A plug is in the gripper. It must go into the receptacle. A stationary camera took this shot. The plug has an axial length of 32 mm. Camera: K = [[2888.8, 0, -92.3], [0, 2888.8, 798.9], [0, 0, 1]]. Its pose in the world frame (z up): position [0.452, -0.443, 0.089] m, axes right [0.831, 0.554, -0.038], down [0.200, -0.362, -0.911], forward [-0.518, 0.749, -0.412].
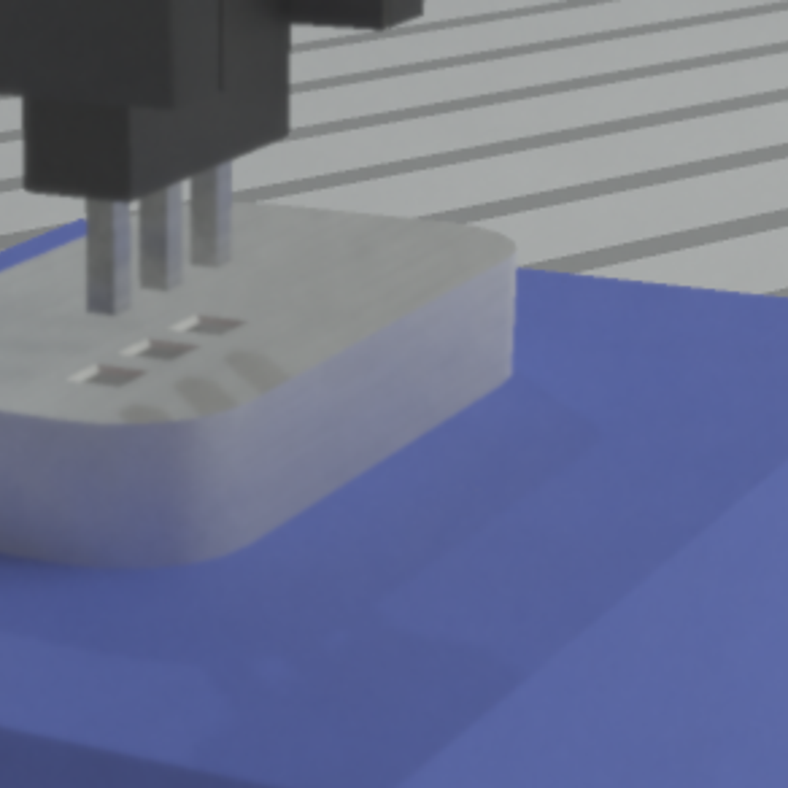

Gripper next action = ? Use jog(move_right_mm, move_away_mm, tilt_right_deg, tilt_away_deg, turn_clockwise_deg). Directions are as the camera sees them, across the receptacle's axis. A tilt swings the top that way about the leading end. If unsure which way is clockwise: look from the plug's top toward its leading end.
jog(-0.1, 0.5, 0, 0, 0)
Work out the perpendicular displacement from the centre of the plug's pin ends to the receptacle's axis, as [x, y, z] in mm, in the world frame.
[-0.3, 0.3, 0.0]
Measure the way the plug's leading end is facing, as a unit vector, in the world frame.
[0.00, 0.00, -1.00]
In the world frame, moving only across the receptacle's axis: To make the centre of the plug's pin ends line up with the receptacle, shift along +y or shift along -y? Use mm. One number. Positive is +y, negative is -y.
0.3
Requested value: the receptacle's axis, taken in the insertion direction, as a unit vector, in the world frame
[0.00, 0.00, -1.00]
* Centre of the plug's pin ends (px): (160, 286)
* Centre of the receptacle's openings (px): (159, 349)
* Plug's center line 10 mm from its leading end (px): (160, 156)
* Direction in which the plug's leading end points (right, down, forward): [0.04, 0.91, 0.41]
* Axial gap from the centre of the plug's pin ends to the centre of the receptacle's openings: 5.1 mm
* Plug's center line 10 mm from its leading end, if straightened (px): (160, 156)
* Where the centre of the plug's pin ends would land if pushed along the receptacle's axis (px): (161, 351)
